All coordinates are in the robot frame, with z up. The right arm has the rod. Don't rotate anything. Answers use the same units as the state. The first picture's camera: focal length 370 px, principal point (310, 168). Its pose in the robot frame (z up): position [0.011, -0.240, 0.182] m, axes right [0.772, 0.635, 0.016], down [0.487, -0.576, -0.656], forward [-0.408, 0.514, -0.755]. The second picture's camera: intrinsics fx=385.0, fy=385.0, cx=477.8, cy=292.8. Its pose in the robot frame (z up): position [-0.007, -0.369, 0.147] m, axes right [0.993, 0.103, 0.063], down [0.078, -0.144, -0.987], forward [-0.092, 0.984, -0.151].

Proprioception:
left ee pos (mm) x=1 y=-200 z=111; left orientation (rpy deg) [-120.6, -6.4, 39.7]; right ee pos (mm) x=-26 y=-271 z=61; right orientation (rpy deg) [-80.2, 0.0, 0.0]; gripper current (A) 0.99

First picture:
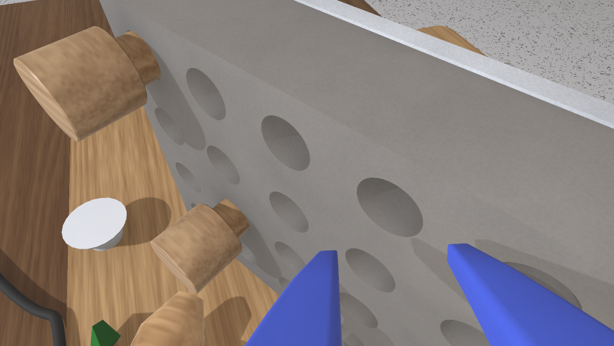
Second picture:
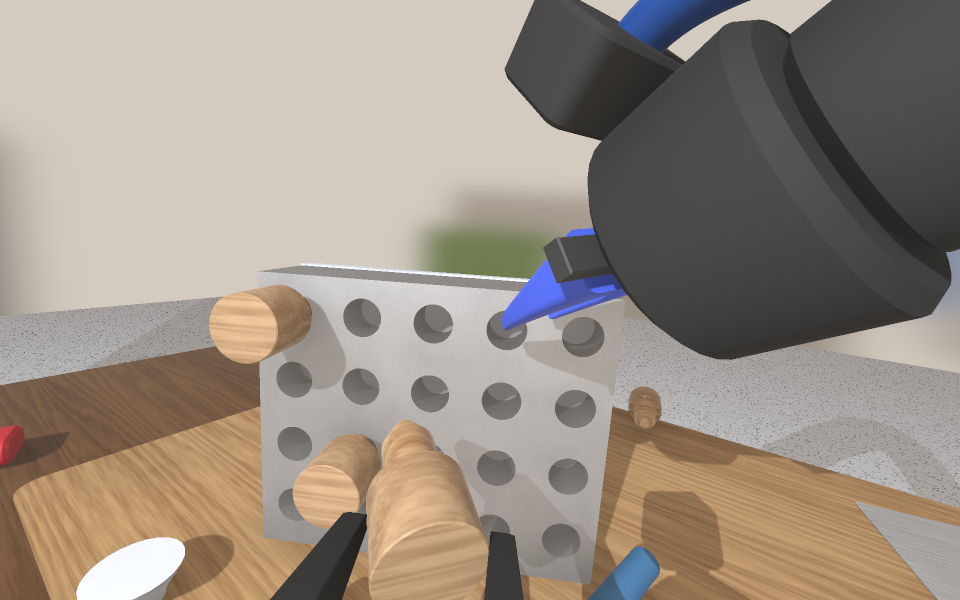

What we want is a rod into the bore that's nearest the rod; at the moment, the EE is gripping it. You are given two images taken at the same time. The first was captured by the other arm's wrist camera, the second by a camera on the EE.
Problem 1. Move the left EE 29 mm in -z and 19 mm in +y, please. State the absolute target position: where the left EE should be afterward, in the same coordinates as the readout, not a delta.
x=1 y=-181 z=82

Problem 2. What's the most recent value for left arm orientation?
[-120.6, -6.4, 39.7]

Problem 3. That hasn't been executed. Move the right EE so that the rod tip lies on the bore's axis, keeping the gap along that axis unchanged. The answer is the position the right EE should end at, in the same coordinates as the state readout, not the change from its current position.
x=-26 y=-271 z=56
